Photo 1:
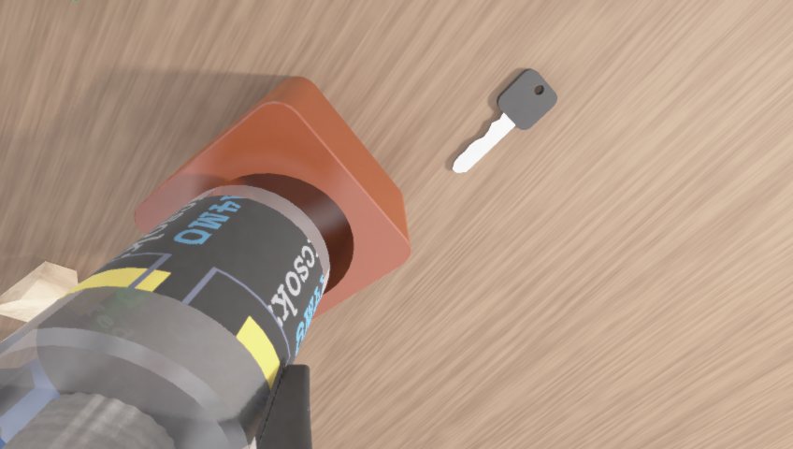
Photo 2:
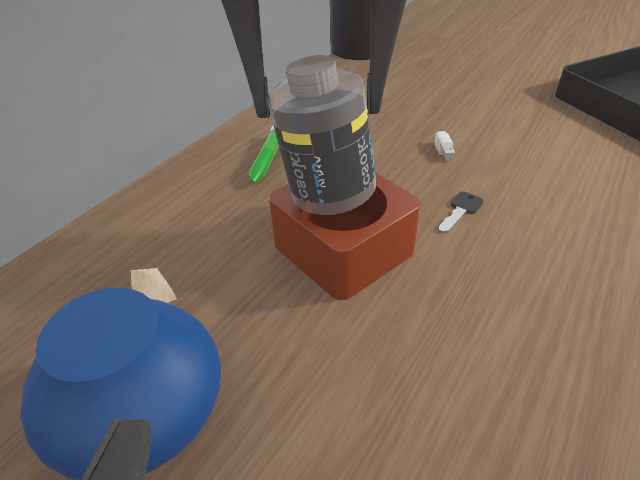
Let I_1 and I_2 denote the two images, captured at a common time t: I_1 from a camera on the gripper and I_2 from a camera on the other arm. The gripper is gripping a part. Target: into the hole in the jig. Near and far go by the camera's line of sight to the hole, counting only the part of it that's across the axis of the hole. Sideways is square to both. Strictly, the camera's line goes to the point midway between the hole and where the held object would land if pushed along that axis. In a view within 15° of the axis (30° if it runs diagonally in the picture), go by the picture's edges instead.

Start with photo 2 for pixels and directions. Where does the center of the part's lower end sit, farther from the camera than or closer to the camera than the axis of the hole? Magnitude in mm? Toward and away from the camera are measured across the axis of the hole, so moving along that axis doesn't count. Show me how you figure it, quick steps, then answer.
Photo 2: leading end at (334, 190), hole at (342, 201)
Photo 1: leading end at (255, 254), hole at (276, 244)
Let g be the gap along the axis, d the offset away from photo 2's camera, and s the offset to the right in photo 2
s ≈ -5.2 mm
In photo 2 it looks 6.6 mm out along the axis: 0.79 g + 0.61 d + 0.01 s = 6.6
In photo 1 it looks 5.1 mm out along the axis: 0.58 g - 0.77 d - 0.27 s = 5.1
Solving: g = 7.7 mm, d = 1.0 mm
=> Farther, 1.0 mm

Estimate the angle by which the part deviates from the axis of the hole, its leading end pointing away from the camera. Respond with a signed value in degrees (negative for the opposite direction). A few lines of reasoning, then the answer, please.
If it were straight, the part would be seen about 54° from end-on
It's seen about 56° from end-on
Its back end leans 56 - 54 = 2° farther from the camera, so its leading end points closer to the camera
=> -2

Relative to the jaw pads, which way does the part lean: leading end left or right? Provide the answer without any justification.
Right

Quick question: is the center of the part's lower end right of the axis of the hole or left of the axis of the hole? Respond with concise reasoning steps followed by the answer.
Leading end at (334, 190), hole at (342, 201)
Gap along the axis ≈ 7.7 mm
Pushed straight in, it lands at (334, 200)
Its miss has a component of 8.2 px left
Scale that way ≈ 1.59 px/mm
Offset = 8.2 / 1.59 = 5.2 mm
=> Left

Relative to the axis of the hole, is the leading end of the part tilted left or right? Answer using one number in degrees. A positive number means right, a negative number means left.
9

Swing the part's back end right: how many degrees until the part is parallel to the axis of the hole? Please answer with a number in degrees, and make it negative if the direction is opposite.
9
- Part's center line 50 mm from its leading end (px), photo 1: (166, 368)
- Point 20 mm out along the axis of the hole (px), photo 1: (262, 279)
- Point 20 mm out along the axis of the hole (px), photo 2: (342, 175)
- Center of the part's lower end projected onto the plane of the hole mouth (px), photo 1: (261, 241)
